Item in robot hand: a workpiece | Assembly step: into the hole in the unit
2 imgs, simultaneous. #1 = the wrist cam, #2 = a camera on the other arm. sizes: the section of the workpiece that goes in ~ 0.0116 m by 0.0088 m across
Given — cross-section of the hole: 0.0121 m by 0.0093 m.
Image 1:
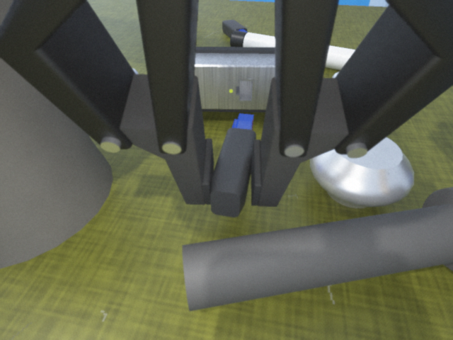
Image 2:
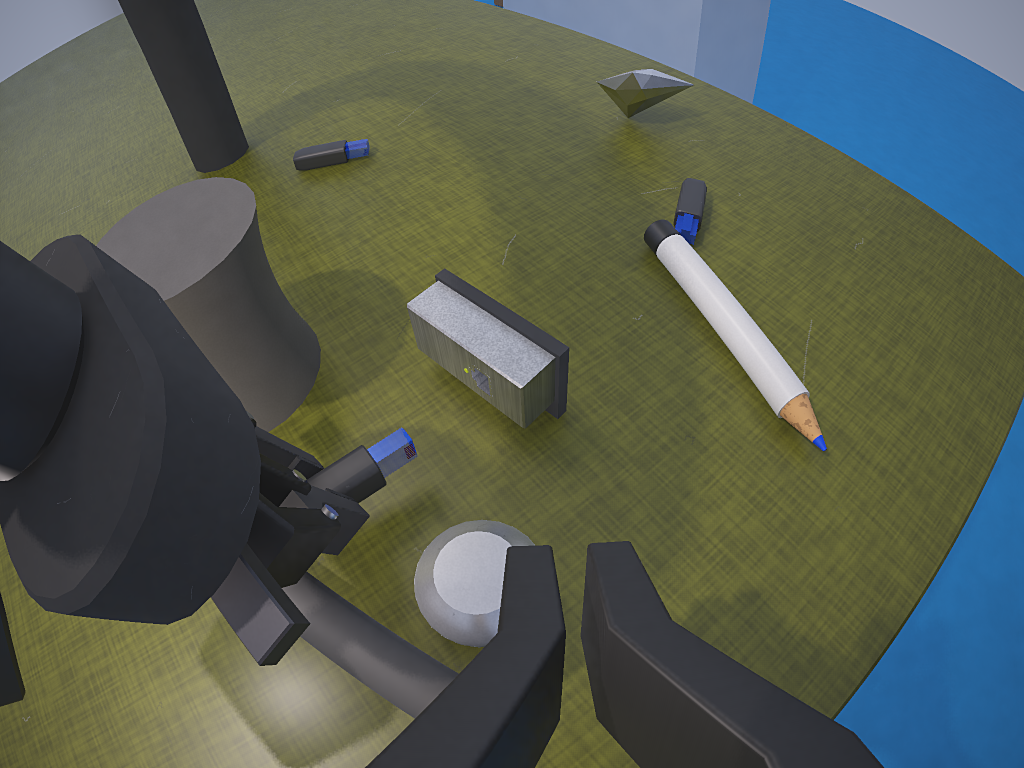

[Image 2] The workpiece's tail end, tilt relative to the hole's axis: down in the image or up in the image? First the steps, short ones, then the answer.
Tip at [410, 441]
30 mm back along its center line: [339, 487]
If it were straight, that would be at [347, 497]
The difference has a component of 12.3 px up in the image
At about 2.9 px/mm, that's 12.3 / 2.9 = 4.2 mm
Its tail end leans asin(4.2 / 30) = 8° that way, so its tip points down in the image
Final answer: Up

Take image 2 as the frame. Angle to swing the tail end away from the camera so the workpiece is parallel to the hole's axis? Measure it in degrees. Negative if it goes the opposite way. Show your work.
If it were straight, the workpiece would be seen about 77° from end-on
It's seen about 81° from end-on
Its tail end leans 81 - 77 = 4° farther from the camera, so its tip points closer to the camera
Final answer: -4

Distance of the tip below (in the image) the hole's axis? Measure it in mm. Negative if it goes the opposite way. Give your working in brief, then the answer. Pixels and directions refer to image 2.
Tip at [410, 441], hole at [482, 381]
Gap along the axis ≈ 36.0 mm
Pushed straight in, it lands at [481, 380]
Its miss has a component of 2.3 px up in the image
Scale that way ≈ 2.66 px/mm
Offset = 2.3 / 2.66 = 0.9 mm
Final answer: -0.9
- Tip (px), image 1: [246, 124]
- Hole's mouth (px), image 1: [245, 91]
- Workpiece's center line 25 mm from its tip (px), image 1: [237, 156]
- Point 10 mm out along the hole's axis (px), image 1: [246, 99]
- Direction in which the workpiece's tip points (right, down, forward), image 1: [0.19, -0.65, 0.73]
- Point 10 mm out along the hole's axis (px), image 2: [463, 398]
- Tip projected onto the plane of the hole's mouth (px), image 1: [244, 90]

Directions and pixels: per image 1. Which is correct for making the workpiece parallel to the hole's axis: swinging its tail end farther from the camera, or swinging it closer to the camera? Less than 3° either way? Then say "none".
none
